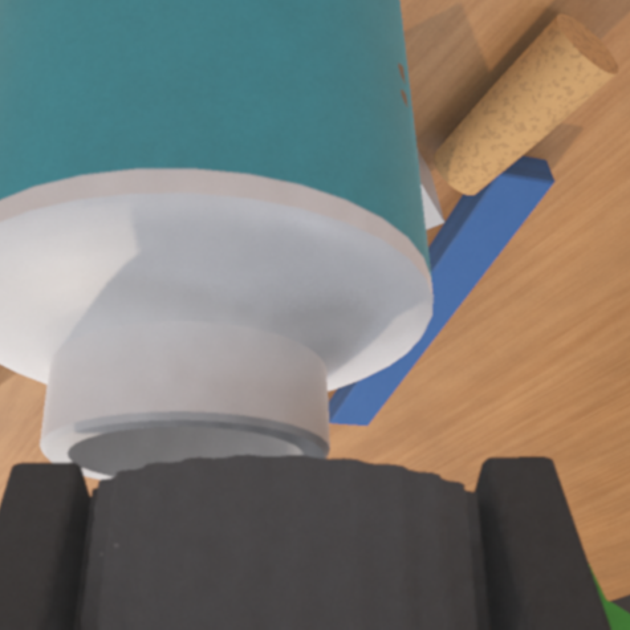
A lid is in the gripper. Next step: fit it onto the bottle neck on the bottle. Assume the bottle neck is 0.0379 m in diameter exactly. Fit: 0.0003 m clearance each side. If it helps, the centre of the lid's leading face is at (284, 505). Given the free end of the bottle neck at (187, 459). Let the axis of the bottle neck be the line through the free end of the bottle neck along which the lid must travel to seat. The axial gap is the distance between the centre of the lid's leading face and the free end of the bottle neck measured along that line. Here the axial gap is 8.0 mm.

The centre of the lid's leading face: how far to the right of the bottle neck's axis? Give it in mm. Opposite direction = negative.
12.0

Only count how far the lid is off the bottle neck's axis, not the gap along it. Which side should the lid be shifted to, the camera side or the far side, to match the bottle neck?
The far side, 10.3 mm.

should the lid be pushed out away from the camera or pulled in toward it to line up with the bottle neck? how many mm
pushed out away from the camera, 10.3 mm

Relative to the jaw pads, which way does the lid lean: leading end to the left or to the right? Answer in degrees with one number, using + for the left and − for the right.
-1.9

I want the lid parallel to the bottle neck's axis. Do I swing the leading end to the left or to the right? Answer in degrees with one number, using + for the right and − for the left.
-2.1

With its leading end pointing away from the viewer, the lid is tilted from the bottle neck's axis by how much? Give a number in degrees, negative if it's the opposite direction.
1.3

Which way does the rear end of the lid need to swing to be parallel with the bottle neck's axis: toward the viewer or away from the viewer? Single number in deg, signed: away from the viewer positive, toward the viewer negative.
1.3
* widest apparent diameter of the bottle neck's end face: 277 px
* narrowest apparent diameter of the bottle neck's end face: 68 px
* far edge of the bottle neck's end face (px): (193, 487)
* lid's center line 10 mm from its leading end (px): (282, 597)
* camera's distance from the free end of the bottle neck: 10.2 cm
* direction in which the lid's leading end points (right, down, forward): [0.03, -0.90, 0.44]
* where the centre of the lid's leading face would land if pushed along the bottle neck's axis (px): (282, 438)
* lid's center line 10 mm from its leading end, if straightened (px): (285, 597)
